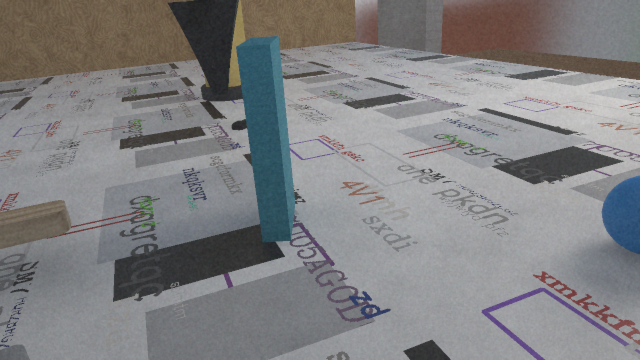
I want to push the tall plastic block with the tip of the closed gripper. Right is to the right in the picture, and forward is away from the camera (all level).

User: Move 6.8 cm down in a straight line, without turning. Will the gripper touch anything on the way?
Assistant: Yes
